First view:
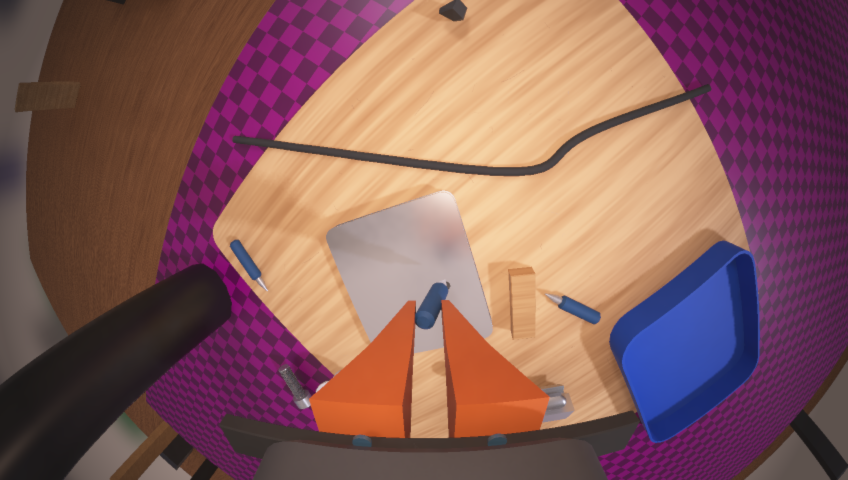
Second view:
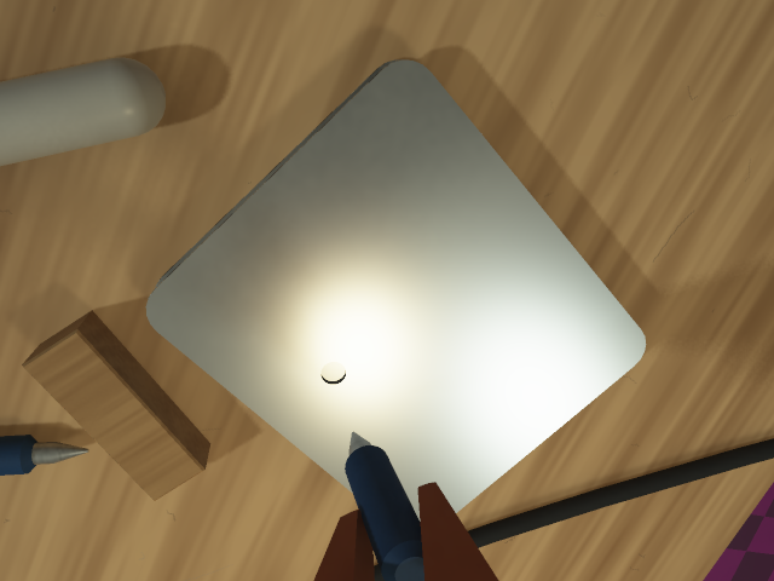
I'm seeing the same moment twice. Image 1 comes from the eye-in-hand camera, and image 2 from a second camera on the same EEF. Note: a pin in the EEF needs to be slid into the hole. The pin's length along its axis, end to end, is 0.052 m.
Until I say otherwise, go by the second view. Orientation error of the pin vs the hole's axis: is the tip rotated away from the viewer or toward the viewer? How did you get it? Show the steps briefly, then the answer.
If it were straight, the pin would be seen about 33° from end-on
It's seen about 31° from end-on
Its rear end leans 33 - 31 = 2° toward the viewer, so its tip points away from the viewer
=> away
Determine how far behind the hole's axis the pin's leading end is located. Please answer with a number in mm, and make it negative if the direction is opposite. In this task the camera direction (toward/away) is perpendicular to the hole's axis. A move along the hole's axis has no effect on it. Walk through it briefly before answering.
The second view: tip at (353, 433), hole at (333, 373)
The first view: tip at (444, 280), hole at (445, 285)
Let g be the gap along the axis, d the offset away from the second view's camera, and s the offset to the right in the second view
s ≈ 2.8 mm
In the second view it looks 15.9 mm out along the axis: 0.46 g + 0.89 d - 0.02 s = 15.9
In the first view it looks -3.5 mm out along the axis: 0.41 g - 0.9 d - 0.16 s = -3.5
Solving: g = 14.9 mm, d = 10.2 mm
=> 10.2
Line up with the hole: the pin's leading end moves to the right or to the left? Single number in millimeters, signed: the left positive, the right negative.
2.8
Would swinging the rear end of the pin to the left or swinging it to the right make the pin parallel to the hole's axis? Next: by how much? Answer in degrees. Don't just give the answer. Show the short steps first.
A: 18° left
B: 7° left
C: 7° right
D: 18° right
Tip at (353, 433)
50 mm back along its center line: (408, 563)
If it were straight, that would be at (377, 580)
The difference has a component of 32.8 px to the right
At about 5.43 px/mm, that's 32.8 / 5.43 = 6.0 mm
Its rear end leans asin(6.0 / 50) = 7° that way, so its tip points to the left
=> B
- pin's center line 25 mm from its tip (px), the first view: (435, 297)
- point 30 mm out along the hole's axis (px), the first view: (441, 306)
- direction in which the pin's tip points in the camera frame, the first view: [0.26, -0.27, 0.93]
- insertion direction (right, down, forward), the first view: [0.13, -0.27, 0.95]
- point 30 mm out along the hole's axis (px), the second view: (341, 432)
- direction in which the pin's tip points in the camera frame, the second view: [-0.25, -0.27, 0.93]
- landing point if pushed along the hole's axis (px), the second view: (348, 404)
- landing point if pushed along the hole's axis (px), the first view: (446, 271)
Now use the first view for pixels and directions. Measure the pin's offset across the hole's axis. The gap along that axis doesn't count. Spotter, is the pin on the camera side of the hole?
Yes
